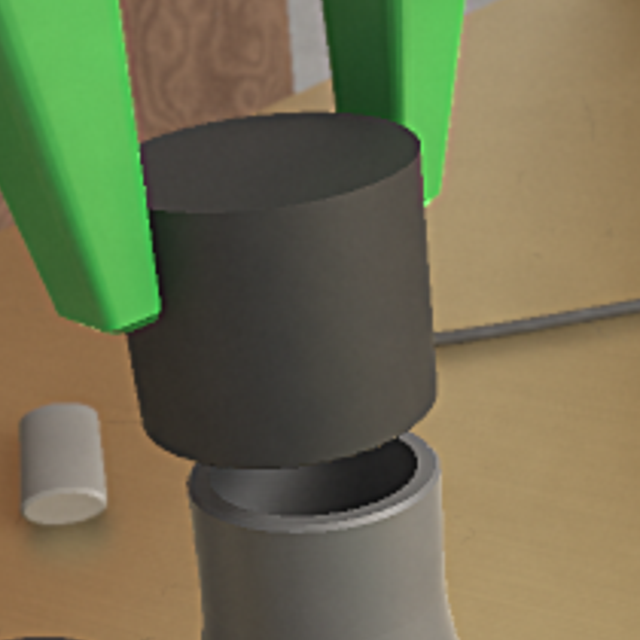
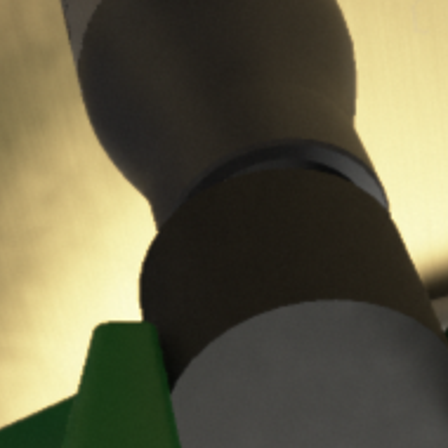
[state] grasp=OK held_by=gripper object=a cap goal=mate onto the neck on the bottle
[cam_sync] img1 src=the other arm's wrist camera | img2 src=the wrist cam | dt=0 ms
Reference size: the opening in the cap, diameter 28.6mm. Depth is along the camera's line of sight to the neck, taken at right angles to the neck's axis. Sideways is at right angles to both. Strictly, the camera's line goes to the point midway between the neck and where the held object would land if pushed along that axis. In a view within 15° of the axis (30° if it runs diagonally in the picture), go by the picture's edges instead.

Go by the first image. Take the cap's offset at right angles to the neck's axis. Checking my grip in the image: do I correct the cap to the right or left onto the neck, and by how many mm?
Right, 1.9 mm
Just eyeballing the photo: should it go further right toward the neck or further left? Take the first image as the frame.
It should go further right.
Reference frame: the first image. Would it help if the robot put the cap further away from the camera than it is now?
Yes
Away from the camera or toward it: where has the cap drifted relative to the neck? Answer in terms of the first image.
Toward it
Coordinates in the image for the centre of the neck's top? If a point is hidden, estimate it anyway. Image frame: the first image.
[313, 467]
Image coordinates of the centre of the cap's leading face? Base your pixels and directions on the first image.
[289, 402]
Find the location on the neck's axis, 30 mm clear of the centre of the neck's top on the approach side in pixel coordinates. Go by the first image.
[290, 192]
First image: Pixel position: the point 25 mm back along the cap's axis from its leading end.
[259, 164]
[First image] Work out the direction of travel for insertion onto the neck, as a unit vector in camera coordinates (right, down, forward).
[0.06, 0.83, 0.56]
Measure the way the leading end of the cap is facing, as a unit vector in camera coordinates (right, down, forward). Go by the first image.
[0.09, 0.82, 0.57]
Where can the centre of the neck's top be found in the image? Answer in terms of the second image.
[277, 238]
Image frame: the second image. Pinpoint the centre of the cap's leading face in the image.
[270, 280]
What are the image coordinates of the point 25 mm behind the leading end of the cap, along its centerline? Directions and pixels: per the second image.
[312, 418]
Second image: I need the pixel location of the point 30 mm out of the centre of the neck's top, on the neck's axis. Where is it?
[336, 397]
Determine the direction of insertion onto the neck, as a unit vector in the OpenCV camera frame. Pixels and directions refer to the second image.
[-0.03, -0.56, 0.83]
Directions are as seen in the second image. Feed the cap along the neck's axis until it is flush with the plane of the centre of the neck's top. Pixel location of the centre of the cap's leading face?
[256, 239]
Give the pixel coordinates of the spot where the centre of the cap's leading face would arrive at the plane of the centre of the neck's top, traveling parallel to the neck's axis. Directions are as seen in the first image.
[296, 476]
